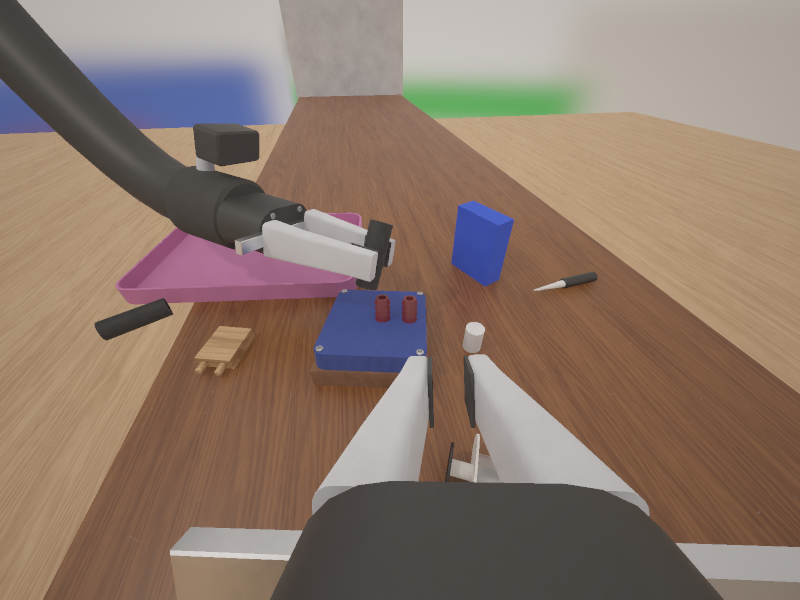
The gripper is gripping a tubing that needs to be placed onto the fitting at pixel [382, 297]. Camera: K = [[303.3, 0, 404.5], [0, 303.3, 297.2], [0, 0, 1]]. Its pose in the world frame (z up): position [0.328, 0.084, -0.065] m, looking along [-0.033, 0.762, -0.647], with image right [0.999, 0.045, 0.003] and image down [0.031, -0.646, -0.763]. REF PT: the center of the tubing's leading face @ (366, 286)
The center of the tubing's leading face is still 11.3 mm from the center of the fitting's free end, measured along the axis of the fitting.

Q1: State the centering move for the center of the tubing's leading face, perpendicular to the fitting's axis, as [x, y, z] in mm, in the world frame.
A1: [13.0, 1.0, -0.2]
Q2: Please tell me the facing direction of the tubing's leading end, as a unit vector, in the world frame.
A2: [-0.24, -0.43, -0.87]
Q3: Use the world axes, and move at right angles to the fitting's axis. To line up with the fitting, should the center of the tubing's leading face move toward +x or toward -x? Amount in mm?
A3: +x, 13 mm
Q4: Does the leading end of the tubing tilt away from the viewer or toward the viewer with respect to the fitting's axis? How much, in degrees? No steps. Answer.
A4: toward, 14.2°
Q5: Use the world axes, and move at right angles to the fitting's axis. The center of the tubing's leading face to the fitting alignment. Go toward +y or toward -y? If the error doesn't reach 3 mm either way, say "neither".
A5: neither
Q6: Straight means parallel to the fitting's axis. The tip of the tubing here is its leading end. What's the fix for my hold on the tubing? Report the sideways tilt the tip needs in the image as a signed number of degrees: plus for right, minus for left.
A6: 15.9°
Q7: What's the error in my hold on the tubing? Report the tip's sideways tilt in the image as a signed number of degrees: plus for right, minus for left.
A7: -15.9°
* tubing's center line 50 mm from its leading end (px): (380, 227)
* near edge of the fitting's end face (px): (382, 300)
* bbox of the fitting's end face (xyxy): [375, 294, 388, 300]
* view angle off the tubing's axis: 75.9°
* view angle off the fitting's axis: 59.3°
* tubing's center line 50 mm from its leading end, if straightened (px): (362, 228)
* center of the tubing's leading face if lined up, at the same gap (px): (381, 286)
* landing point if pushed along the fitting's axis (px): (367, 297)
